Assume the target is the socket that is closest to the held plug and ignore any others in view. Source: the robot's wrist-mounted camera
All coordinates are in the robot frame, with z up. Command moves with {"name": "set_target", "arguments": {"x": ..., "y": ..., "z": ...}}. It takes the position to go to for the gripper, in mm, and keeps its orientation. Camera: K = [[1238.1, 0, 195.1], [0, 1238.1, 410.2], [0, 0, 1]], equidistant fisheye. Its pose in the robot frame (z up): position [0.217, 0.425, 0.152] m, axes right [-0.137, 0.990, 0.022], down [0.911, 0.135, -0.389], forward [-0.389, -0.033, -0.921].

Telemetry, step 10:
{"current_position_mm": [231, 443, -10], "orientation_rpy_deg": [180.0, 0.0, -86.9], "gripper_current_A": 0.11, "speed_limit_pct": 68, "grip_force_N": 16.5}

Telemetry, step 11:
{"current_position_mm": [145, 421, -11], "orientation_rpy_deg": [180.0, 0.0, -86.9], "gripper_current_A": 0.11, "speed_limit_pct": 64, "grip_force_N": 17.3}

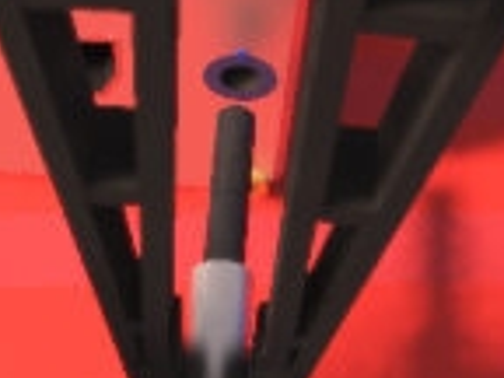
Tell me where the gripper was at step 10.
[231, 443, -10]
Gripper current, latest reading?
0.11 A
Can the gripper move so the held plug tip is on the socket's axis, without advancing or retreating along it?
{"name": "set_target", "arguments": {"x": 145, "y": 421, "z": -11}}
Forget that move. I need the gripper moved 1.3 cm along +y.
{"name": "set_target", "arguments": {"x": 145, "y": 434, "z": -11}}
